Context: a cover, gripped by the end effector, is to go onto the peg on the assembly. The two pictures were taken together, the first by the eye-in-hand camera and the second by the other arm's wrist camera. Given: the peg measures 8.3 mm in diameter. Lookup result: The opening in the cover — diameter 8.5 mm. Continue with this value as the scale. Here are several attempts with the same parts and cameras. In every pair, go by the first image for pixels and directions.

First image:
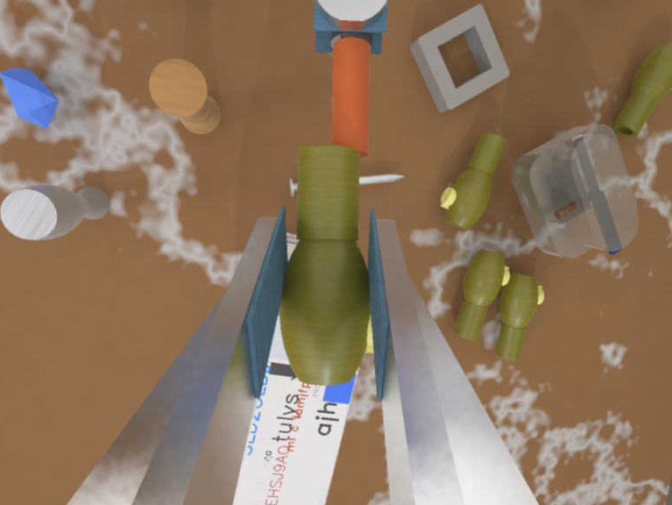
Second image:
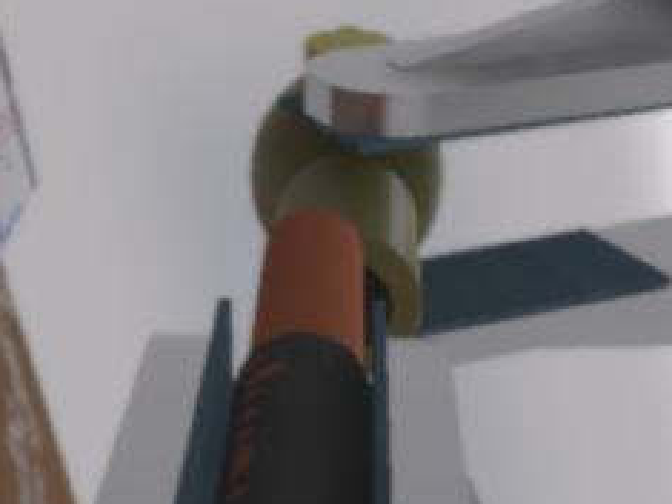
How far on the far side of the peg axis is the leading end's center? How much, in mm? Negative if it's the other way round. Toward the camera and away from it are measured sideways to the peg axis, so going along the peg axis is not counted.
-2.6
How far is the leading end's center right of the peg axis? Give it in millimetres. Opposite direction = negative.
-4.6
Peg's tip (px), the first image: (349, 154)
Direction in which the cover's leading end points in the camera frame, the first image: [0.02, -1.00, -0.01]

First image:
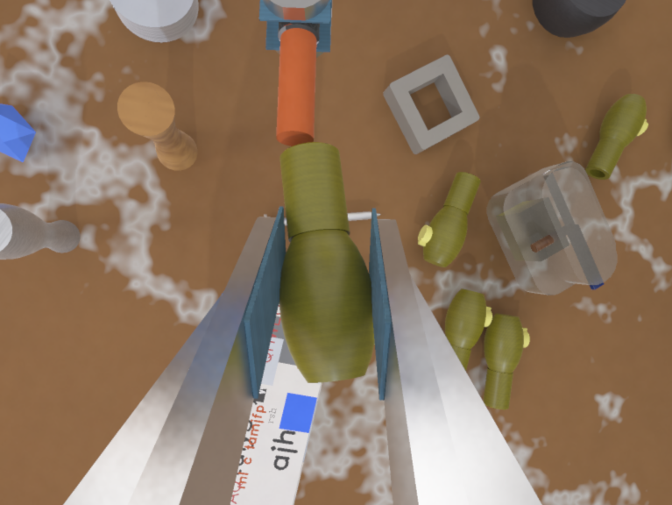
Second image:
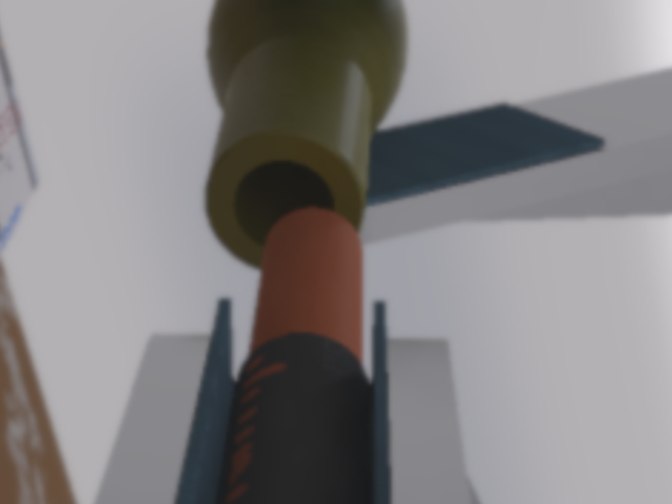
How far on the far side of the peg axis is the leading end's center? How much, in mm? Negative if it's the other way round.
+2.3
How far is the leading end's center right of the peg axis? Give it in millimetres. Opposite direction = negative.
+3.4
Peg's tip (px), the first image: (295, 139)
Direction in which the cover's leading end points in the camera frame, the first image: [-0.13, -0.98, 0.18]

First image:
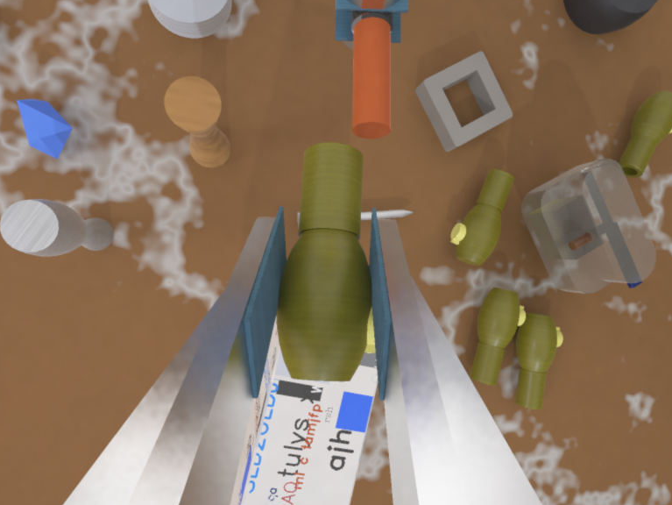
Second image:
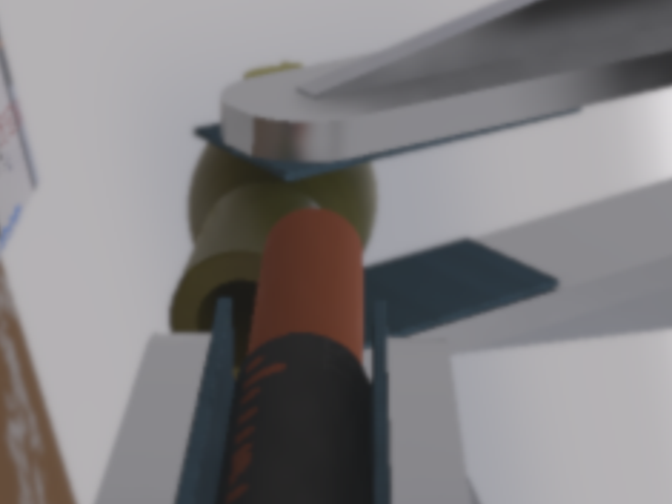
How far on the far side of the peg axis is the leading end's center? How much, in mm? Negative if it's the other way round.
+5.8
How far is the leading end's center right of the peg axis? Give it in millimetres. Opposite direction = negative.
-8.3
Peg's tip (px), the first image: (371, 130)
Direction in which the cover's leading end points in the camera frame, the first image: [0.05, -0.97, 0.22]

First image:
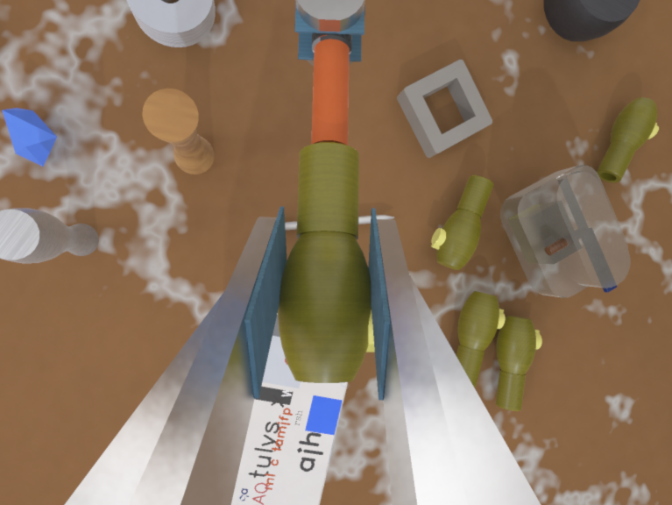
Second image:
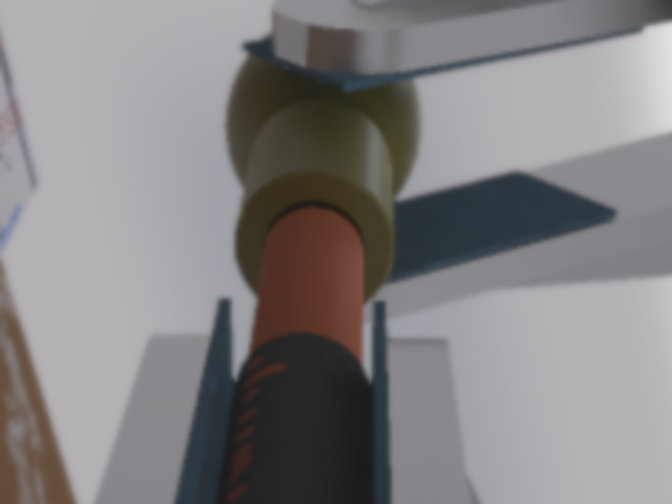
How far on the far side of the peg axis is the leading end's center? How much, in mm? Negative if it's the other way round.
0.0
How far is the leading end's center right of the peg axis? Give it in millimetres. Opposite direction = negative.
0.0
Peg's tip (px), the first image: (329, 147)
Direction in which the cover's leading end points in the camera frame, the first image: [0.02, -0.99, 0.16]
